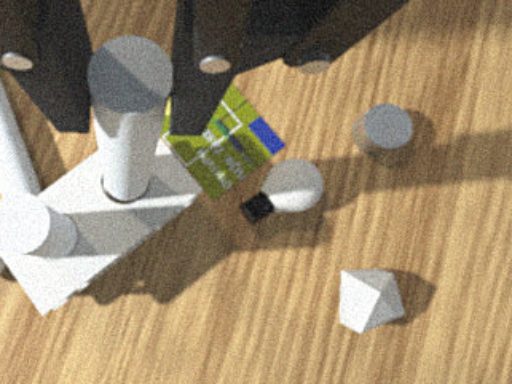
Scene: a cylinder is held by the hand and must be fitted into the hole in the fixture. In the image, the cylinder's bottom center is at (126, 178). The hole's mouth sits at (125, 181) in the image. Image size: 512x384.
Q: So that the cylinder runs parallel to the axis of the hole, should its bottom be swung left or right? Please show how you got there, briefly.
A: Bottom at (126, 178)
50 mm back along its center line: (127, 145)
If it were straight, that would be at (119, 150)
The difference has a component of 8.2 px right
At about 2.8 px/mm, that's 8.2 / 2.8 = 2.9 mm
Its tail end leans asin(2.9 / 50) = 3° that way, so its bottom points left
Answer: right
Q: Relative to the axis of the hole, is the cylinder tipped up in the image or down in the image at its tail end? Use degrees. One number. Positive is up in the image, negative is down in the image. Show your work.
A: Bottom at (126, 178)
50 mm back along its center line: (127, 145)
If it were straight, that would be at (119, 150)
The difference has a component of 5.1 px up in the image
At about 2.7 px/mm, that's 5.1 / 2.7 = 1.9 mm
Its tail end leans asin(1.9 / 50) = 2° that way, so its bottom points down in the image
Answer: 2
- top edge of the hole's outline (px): (125, 159)
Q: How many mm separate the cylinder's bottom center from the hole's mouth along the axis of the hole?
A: Hard to tell when looking along the axis: roughly 0 to 18 mm. A side view would help.
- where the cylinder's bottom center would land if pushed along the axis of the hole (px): (126, 179)
